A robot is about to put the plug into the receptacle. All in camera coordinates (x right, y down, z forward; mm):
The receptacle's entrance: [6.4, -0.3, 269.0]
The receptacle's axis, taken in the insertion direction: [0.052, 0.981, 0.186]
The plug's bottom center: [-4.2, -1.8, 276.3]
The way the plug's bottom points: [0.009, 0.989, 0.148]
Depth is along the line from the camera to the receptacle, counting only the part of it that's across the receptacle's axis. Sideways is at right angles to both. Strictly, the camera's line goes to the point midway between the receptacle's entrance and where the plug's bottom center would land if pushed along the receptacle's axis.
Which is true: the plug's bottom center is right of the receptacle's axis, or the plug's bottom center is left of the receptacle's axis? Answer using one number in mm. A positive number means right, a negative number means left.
-10.5
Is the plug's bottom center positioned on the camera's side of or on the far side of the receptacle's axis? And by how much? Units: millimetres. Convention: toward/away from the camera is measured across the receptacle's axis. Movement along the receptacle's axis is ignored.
Far side, 7.5 mm
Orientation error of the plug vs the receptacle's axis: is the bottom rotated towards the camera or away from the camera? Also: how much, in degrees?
Towards, 2 degrees
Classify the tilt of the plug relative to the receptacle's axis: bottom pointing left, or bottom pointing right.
Left
